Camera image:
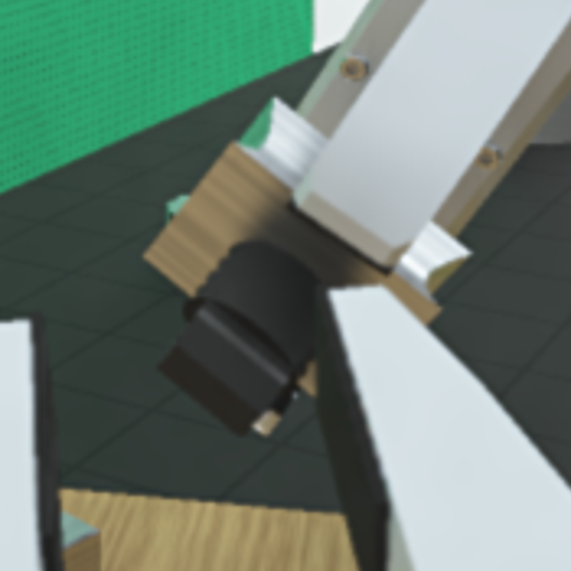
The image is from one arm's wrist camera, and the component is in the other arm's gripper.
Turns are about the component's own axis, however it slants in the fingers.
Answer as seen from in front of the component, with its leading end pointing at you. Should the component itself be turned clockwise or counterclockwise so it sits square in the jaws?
counterclockwise

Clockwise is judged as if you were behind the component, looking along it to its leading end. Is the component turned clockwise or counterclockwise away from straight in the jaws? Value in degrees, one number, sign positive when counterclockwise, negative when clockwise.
5
